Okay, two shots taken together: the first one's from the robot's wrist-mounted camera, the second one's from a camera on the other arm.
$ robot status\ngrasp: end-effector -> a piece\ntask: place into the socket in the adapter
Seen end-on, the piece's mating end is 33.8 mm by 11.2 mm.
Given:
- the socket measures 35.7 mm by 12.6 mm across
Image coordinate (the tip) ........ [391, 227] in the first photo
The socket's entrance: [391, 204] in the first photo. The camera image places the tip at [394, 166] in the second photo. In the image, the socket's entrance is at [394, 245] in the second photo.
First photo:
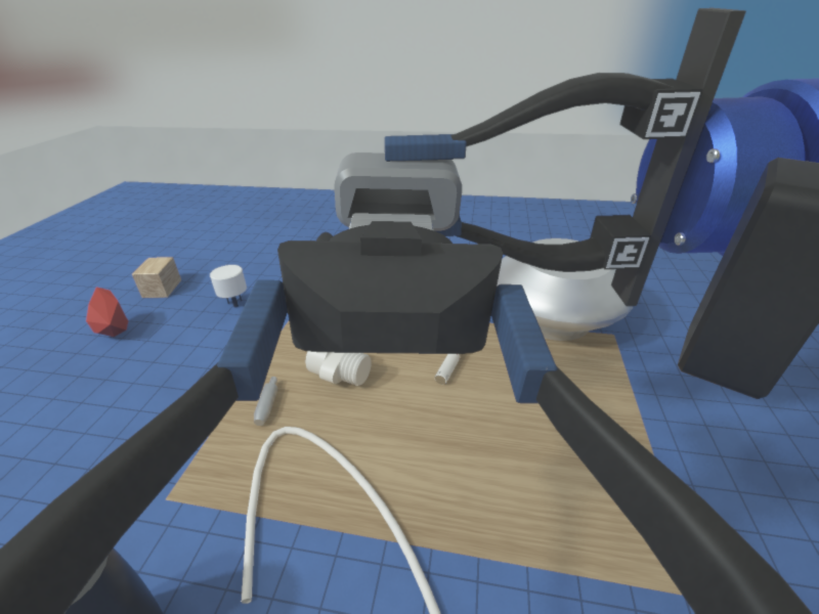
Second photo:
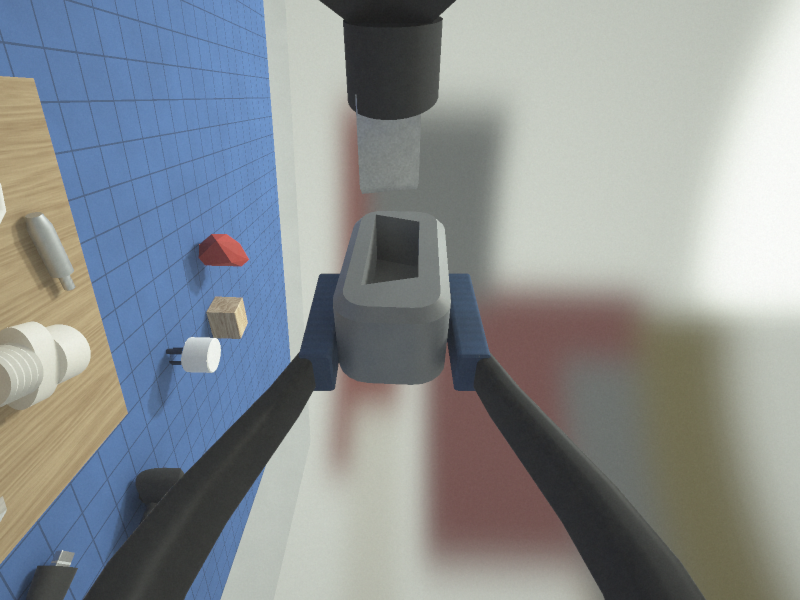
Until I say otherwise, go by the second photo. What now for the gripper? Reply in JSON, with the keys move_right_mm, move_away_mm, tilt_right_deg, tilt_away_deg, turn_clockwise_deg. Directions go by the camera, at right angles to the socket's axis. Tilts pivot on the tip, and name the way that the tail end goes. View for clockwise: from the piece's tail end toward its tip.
{"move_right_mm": 0.0, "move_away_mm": 0.0, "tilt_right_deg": 0, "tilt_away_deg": 0, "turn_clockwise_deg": 0}
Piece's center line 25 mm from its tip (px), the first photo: [390, 264]
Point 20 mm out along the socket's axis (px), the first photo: [391, 227]
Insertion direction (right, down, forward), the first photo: [-0.02, -0.60, 0.80]
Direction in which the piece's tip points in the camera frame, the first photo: [-0.02, -0.60, 0.80]
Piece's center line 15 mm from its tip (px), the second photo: [394, 93]
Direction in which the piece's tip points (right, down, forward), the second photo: [0.00, 0.80, 0.60]
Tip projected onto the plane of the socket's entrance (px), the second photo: [394, 245]
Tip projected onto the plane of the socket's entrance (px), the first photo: [391, 204]
